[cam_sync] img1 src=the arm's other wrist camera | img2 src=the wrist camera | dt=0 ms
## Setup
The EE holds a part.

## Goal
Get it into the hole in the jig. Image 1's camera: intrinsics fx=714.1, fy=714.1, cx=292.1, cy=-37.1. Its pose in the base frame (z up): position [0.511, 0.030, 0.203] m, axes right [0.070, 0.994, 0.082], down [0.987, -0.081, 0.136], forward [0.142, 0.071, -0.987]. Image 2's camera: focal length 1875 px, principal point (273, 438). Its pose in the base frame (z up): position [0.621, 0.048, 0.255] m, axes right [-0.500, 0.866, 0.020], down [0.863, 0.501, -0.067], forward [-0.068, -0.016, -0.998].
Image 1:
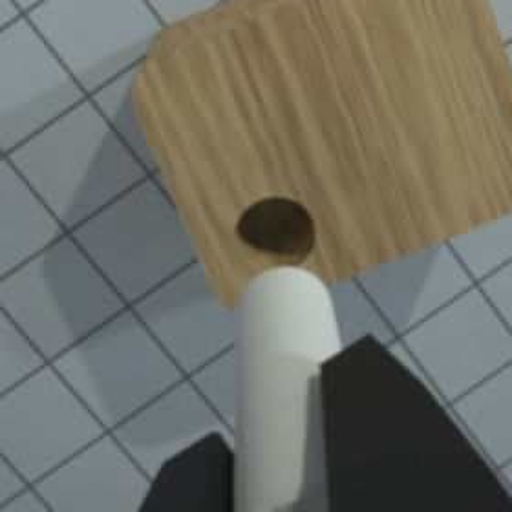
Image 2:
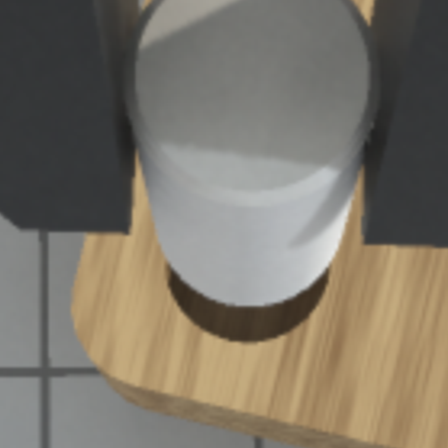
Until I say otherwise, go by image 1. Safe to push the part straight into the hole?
Yes. It's lined up and straight, so push it straight in.
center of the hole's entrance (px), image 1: (275, 235)
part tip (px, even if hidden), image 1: (283, 309)
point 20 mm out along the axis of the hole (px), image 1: (281, 288)
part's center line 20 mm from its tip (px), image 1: (291, 387)
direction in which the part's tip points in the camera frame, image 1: [-0.07, -0.13, 0.99]
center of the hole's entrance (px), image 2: (247, 259)
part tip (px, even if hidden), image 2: (249, 214)
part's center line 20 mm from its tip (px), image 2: (250, 166)
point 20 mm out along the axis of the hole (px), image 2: (248, 226)
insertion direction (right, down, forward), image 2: [-0.02, 0.07, 1.00]
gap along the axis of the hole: 26.4 mm
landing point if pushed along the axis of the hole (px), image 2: (247, 260)
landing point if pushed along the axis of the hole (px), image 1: (275, 235)
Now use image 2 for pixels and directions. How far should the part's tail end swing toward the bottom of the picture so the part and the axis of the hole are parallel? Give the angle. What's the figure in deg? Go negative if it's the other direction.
1
